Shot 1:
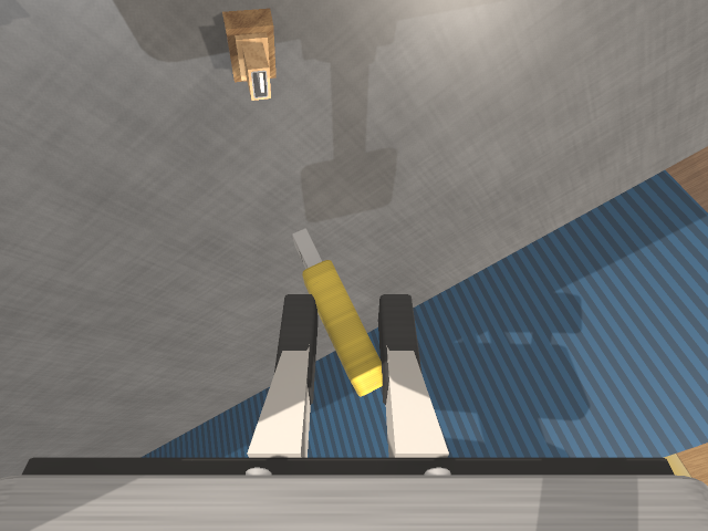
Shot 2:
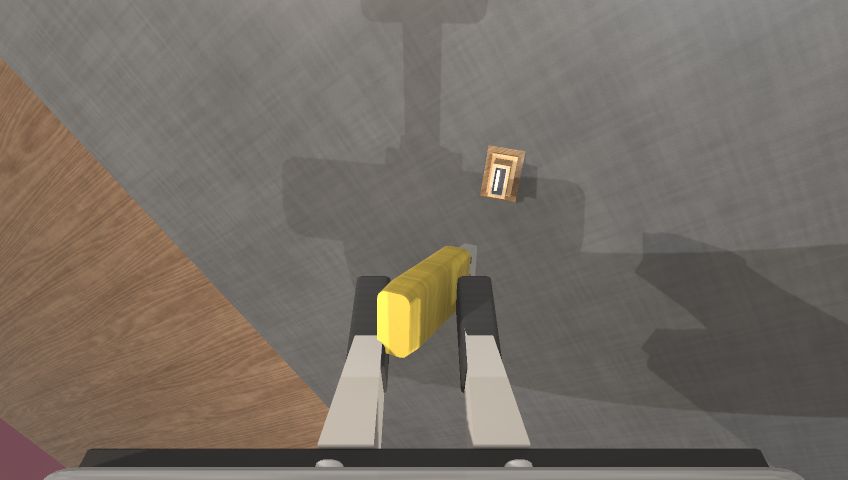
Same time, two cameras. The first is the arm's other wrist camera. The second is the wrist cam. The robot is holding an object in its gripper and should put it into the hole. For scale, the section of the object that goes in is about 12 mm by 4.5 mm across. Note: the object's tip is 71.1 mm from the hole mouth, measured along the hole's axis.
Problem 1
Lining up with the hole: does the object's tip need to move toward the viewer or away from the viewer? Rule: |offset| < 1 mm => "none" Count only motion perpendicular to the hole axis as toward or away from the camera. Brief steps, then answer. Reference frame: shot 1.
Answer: Shot 1: tip at (300, 237), hole at (260, 84)
Shot 2: tip at (469, 262), hole at (498, 181)
Let g be the gap along the axis, d the offset away from shot 1's camera, and s the offset to the right in shot 1
s ≈ 1.0 mm
In shot 1 it looks 43.9 mm out along the axis: 0.71 g + 0.71 d = 43.9
In shot 2 it looks 26.8 mm out along the axis: 0.26 g - 0.91 d + 0.33 s = 26.8
Solving: g = 70.7 mm, d = -8.9 mm
Answer: Away
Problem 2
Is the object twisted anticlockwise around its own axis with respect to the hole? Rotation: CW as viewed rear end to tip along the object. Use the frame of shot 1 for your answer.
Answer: Yes
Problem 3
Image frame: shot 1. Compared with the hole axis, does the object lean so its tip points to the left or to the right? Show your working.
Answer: Tip at (300, 237)
30 mm back along its center line: (343, 326)
If it were straight, that would be at (323, 332)
The difference has a component of 20.7 px to the right
At about 3.55 px/mm, that's 20.7 / 3.55 = 5.8 mm
Its rear end leans asin(5.8 / 30) = 11° that way, so its tip points to the left
Answer: Left
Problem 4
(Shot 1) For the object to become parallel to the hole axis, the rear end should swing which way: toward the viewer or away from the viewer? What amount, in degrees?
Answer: 5 degrees toward
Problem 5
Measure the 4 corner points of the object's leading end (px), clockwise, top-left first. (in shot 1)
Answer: (291, 233), (305, 227), (308, 241), (295, 246)
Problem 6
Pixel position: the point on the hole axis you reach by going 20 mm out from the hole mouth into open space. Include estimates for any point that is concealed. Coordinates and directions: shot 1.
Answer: (269, 125)
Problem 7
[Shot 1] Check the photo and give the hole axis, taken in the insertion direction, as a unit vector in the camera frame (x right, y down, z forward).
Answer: [-0.26, -0.90, 0.36]
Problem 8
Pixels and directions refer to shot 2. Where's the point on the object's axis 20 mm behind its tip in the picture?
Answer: (444, 282)
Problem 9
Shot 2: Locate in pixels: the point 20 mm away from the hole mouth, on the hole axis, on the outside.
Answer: (493, 193)
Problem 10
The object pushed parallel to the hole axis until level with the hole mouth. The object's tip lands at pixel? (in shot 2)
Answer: (495, 200)
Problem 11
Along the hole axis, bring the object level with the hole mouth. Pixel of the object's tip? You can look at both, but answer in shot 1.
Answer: (258, 65)
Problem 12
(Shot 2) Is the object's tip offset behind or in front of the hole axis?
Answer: Behind
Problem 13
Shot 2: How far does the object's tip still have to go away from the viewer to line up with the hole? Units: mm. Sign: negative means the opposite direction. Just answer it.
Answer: -8.8
